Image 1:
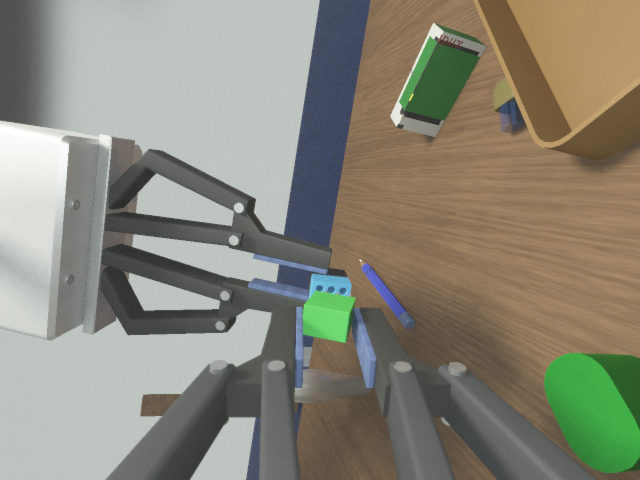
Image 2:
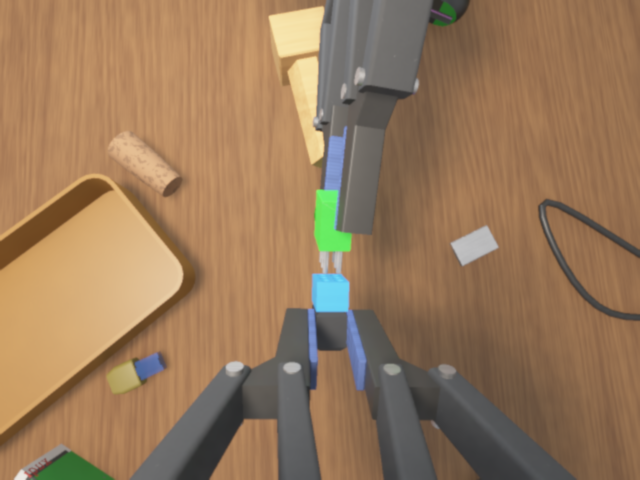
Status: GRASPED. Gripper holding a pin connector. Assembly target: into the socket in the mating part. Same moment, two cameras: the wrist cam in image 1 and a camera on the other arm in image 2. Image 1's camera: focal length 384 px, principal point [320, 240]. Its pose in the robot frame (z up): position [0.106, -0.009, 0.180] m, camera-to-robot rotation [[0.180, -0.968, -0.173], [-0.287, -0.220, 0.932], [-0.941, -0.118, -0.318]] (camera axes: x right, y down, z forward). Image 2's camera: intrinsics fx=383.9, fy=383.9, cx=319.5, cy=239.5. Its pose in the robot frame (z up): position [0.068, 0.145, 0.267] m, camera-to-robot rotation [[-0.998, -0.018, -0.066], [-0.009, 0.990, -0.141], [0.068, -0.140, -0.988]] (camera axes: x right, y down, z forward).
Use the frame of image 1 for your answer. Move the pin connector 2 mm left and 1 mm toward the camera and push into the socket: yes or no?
No. Swing the pin connector's tail end 14.3 degrees right and 6.7 degrees away from the camera, pivoting on its leading end. Then make that move, and slide it straight in.
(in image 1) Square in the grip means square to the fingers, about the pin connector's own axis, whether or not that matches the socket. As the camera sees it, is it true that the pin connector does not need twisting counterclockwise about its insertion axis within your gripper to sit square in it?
No
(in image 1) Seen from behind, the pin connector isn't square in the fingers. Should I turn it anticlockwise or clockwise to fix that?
anticlockwise
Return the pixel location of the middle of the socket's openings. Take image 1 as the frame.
[330, 295]
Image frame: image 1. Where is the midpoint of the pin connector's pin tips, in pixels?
[337, 299]
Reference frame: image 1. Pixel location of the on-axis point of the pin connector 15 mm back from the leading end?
[331, 311]
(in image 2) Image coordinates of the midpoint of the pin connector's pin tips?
[329, 266]
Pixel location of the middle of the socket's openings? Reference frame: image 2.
[329, 277]
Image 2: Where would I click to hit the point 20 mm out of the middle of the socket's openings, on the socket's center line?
[331, 225]
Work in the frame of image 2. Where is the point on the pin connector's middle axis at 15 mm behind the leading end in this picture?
[332, 230]
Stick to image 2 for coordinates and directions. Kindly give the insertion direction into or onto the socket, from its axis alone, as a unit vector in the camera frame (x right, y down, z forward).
[-0.02, 1.00, 0.09]
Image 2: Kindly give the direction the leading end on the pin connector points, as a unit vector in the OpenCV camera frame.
[-0.05, 0.93, 0.35]
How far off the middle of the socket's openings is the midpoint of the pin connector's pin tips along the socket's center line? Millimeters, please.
4 mm
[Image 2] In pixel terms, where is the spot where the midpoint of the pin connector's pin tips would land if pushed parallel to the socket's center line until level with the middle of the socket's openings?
[329, 276]
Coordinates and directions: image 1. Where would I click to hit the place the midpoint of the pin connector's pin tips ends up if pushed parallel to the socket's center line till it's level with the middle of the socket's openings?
[336, 296]
